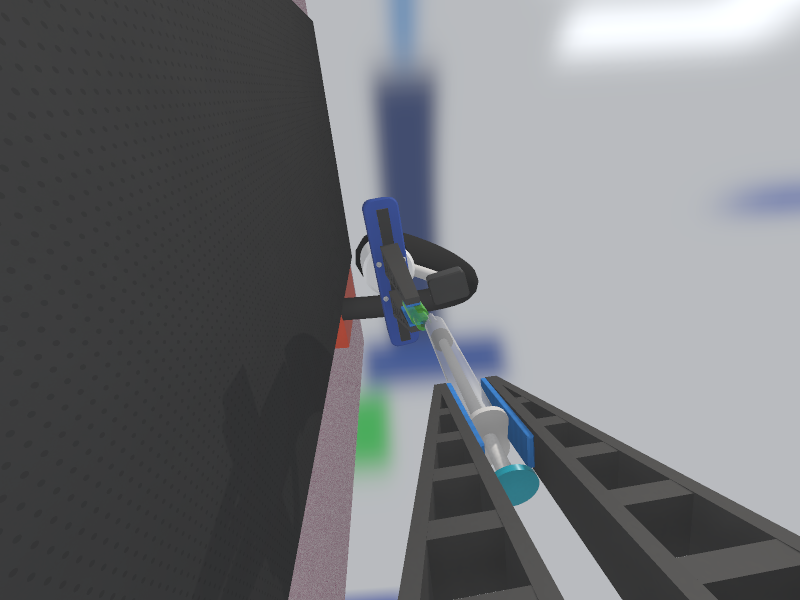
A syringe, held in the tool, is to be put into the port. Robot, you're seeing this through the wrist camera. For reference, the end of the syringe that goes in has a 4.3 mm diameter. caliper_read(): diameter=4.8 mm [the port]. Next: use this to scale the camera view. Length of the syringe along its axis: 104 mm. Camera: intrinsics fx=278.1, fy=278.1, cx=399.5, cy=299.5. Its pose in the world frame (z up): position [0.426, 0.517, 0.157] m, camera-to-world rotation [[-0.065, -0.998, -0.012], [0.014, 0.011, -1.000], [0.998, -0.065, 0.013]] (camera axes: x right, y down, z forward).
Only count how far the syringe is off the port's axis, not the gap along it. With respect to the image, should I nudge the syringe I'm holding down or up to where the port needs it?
down
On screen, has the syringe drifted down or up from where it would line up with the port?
Up
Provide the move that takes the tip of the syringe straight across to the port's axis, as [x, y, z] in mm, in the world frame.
[-5.6, -1.5, -3.5]
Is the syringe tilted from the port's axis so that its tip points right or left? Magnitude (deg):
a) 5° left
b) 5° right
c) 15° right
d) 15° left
b
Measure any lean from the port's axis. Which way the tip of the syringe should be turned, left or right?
It should be turned to the left.
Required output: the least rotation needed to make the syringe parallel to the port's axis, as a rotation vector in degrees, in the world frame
[4, 2, 0]
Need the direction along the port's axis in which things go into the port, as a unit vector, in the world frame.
[0.34, -0.93, -0.14]
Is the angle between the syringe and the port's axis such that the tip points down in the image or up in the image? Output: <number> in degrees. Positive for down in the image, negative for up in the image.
-1
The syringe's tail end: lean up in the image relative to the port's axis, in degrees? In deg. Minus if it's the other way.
-1
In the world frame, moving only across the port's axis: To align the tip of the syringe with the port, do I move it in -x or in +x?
-x
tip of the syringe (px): (430, 315)
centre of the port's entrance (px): (424, 323)
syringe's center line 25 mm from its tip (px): (440, 335)
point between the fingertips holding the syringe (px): (466, 391)
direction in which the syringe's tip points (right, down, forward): [-0.10, -0.36, 0.93]
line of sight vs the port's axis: 29°
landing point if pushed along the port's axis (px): (429, 314)
